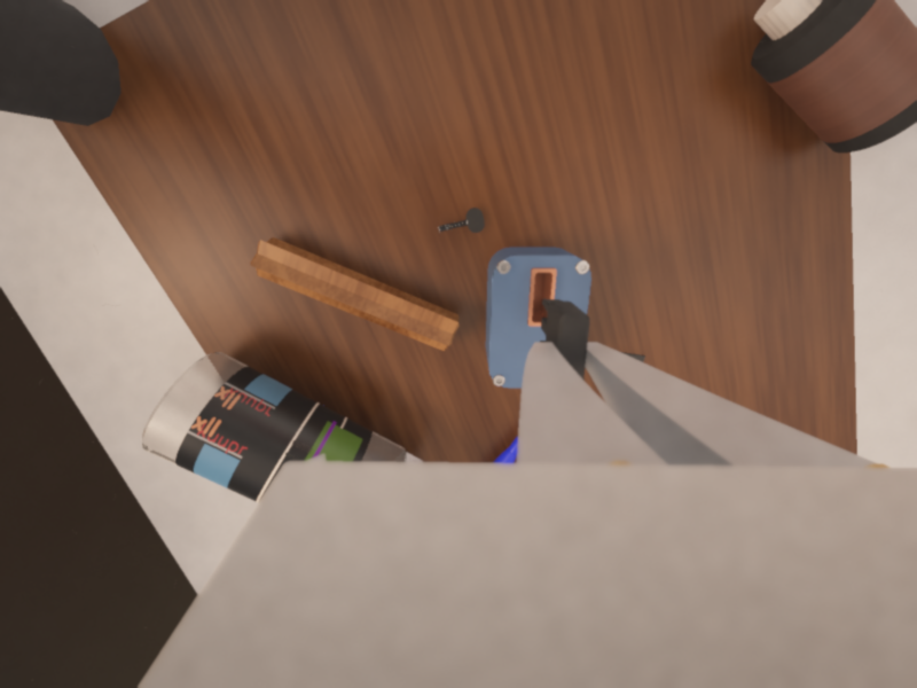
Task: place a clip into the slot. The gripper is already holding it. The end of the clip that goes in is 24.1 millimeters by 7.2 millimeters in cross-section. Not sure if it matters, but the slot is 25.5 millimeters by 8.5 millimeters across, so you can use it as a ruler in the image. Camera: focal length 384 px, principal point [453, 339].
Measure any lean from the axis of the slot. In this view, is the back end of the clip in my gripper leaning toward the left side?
Yes
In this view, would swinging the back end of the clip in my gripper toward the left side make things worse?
Yes
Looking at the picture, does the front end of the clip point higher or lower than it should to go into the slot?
lower
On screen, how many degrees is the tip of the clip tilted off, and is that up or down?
3.8°, down
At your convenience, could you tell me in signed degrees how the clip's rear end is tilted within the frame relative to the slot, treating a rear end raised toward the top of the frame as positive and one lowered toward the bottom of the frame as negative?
+3.8°
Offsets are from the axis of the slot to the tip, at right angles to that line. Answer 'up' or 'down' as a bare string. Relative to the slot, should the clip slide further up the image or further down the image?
up
